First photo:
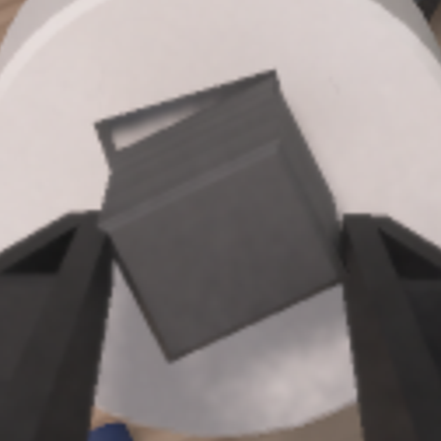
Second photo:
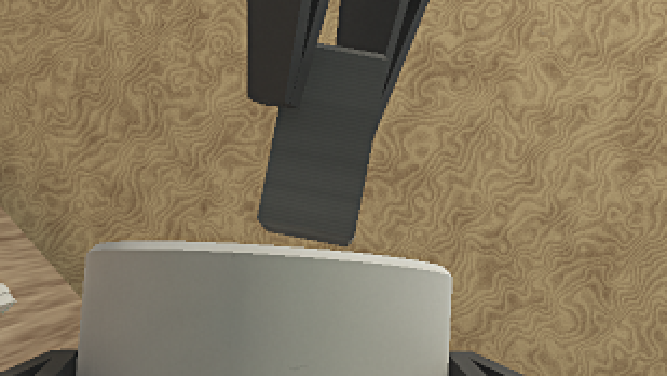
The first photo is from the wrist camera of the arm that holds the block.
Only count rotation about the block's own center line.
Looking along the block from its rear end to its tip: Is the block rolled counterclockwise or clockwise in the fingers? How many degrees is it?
Counterclockwise, 27 degrees
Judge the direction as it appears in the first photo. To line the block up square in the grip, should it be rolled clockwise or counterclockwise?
Clockwise
